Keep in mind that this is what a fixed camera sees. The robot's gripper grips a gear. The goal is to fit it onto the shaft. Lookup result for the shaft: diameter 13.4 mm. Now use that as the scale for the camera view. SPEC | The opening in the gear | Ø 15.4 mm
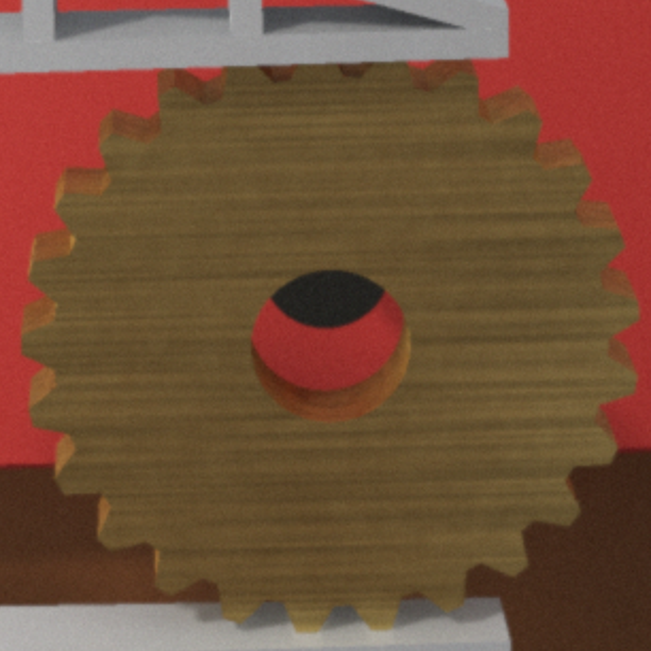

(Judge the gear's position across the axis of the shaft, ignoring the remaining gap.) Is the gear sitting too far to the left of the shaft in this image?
Yes
